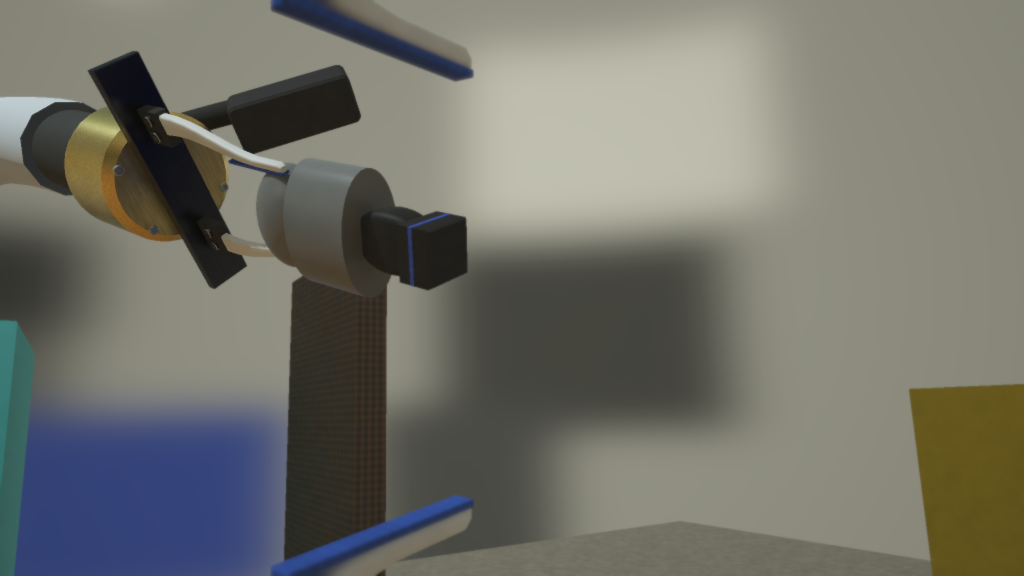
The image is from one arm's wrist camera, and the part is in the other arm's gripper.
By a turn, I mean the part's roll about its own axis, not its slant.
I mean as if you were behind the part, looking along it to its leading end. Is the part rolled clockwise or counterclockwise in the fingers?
counterclockwise
